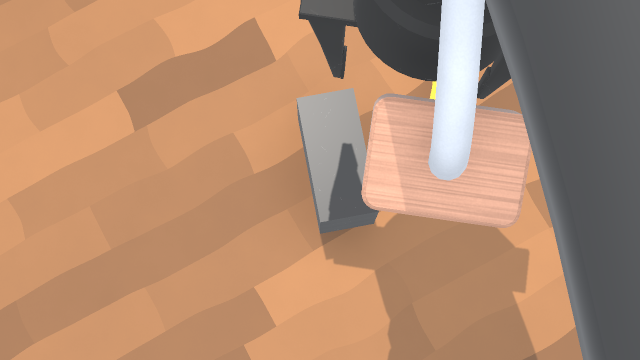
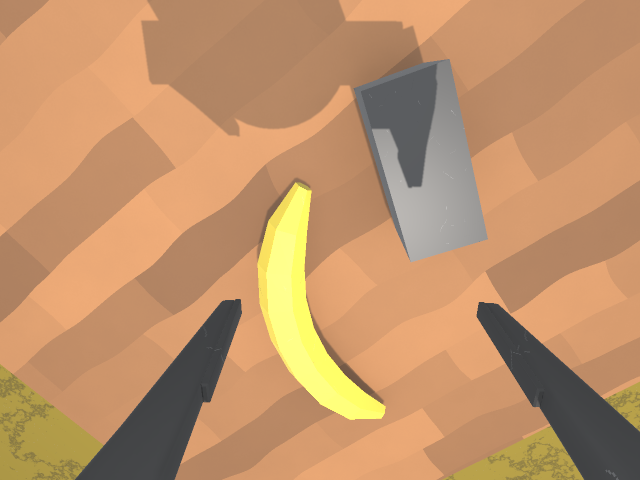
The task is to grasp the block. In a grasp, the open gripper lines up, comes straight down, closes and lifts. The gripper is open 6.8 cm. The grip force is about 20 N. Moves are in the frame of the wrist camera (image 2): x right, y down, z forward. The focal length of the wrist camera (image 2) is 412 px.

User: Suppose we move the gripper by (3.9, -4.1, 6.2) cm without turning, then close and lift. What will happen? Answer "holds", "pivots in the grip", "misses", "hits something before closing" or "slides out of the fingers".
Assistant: holds

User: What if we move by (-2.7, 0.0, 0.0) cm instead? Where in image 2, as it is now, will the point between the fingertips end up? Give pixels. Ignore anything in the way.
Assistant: (267, 307)

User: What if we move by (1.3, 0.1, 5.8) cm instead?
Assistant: (376, 286)

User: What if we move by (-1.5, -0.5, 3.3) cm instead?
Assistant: (311, 279)

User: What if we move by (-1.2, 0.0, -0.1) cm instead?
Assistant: (317, 307)
